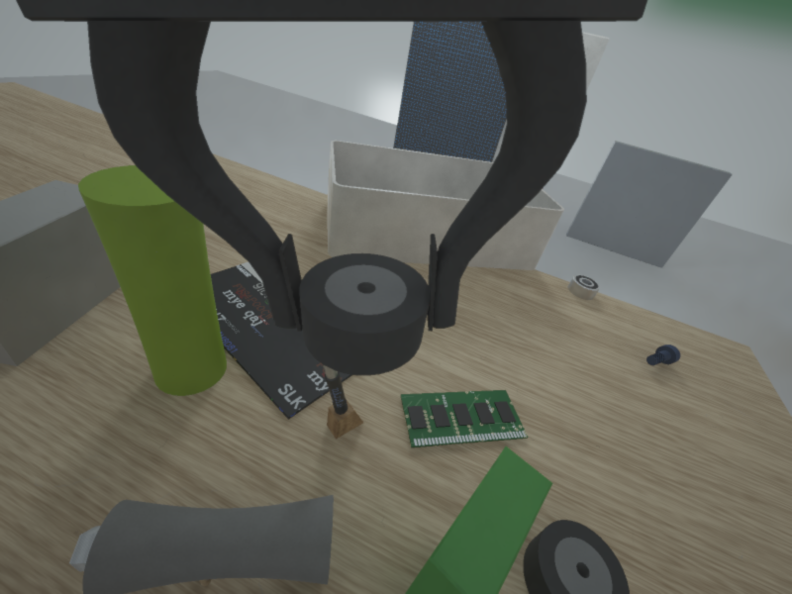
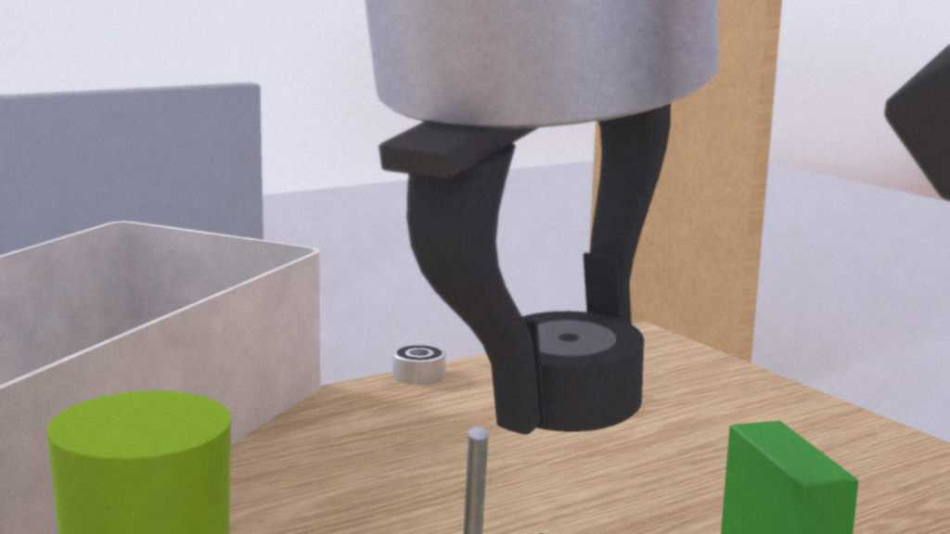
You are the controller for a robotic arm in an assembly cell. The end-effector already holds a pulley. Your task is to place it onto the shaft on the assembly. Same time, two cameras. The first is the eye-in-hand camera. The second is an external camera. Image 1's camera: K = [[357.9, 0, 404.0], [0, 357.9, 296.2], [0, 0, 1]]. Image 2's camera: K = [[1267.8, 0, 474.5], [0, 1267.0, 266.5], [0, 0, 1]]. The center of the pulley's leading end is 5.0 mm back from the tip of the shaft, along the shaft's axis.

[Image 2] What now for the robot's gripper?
Swing the pulley's rear end 4 deg right and 10 deg towards the camera, pivoting on its leading end. Move the pulley 21.6 mm left and 10.1 mm towards the camera. Then slide it straight on.

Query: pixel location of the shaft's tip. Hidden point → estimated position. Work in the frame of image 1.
[313, 308]

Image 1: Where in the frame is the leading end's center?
[363, 330]

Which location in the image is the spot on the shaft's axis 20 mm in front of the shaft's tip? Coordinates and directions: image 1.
[301, 265]

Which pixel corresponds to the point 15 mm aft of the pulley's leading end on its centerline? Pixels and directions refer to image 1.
[366, 293]

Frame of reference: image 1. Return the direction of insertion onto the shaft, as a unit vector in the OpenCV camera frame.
[0.00, 0.69, 0.73]

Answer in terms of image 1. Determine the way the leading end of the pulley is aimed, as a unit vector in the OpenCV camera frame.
[-0.11, 0.78, 0.62]

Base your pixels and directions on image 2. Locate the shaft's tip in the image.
[478, 433]

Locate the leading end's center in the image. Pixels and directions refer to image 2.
[567, 400]

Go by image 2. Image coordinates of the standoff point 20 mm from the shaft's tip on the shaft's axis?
[482, 365]

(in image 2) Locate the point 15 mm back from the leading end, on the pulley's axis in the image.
[568, 345]

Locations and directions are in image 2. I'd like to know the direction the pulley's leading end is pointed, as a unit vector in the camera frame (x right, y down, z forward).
[0.01, 0.95, 0.32]

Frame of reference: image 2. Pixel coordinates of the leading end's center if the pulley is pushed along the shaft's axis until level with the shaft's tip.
[566, 416]

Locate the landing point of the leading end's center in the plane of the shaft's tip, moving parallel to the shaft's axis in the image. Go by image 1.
[365, 340]

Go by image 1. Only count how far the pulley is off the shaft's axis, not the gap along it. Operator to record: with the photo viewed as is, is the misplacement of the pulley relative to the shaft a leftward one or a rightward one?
Rightward

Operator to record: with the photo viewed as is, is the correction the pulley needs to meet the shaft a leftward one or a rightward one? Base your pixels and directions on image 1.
Leftward

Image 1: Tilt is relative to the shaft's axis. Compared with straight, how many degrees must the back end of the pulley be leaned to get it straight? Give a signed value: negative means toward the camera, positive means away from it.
-6°

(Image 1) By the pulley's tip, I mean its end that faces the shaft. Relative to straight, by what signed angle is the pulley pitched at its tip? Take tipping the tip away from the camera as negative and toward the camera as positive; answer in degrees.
+6°
